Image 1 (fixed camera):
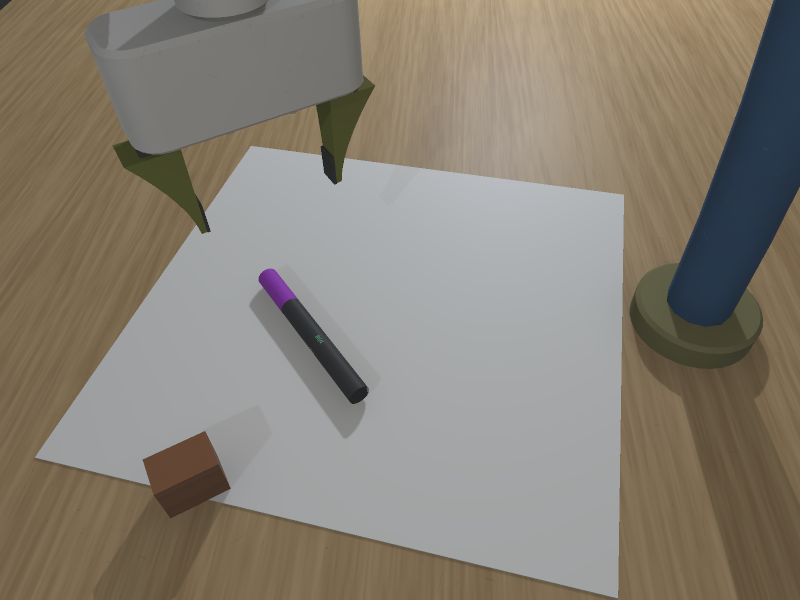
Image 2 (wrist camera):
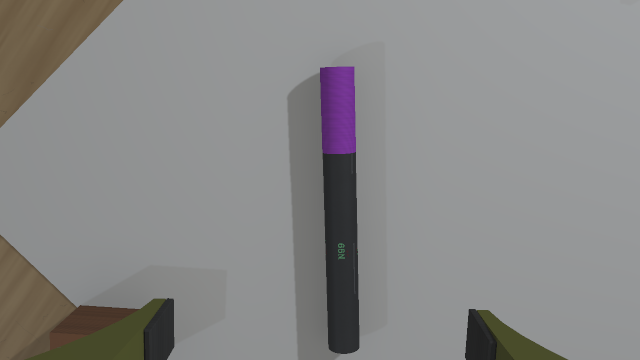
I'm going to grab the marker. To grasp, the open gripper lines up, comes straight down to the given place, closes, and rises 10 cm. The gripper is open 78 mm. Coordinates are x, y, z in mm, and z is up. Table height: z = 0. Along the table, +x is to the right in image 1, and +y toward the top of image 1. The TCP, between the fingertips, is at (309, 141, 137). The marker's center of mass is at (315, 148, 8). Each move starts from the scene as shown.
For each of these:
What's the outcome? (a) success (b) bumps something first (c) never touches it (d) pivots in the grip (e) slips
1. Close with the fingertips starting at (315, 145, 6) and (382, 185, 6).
b
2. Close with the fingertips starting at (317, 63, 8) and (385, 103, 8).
a
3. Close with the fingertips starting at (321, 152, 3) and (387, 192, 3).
b
